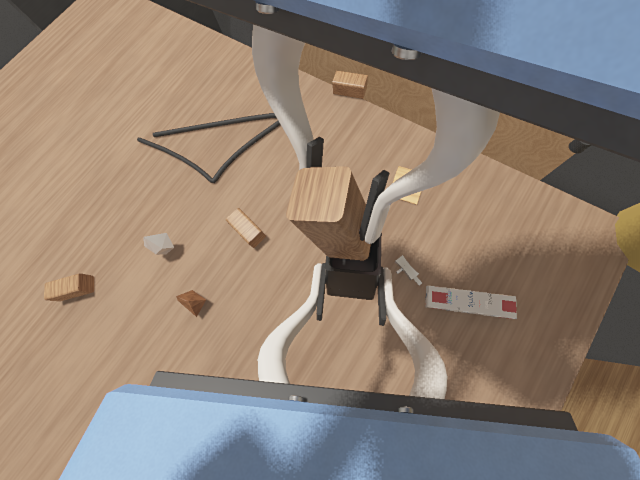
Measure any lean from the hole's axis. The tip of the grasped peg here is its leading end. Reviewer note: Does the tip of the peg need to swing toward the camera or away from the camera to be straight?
The tip needs to swing 14° toward the camera.
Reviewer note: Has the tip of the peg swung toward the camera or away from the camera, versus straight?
The tip has swung 14° away from the camera.
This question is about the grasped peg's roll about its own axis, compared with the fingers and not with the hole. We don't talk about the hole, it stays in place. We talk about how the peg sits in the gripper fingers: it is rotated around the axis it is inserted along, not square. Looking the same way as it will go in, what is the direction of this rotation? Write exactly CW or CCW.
CCW
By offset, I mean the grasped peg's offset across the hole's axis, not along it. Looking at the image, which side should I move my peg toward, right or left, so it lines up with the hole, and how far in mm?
Right, 3 mm
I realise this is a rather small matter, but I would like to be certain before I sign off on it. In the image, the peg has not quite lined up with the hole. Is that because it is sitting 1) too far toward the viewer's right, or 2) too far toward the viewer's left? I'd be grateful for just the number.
2
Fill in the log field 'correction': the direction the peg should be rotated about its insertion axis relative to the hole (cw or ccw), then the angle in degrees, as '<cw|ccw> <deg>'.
ccw 7
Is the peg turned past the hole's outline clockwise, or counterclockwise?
clockwise
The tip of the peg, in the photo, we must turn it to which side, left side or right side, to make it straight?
left
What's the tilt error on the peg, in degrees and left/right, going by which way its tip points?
16° right
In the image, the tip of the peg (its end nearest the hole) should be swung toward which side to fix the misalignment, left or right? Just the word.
left
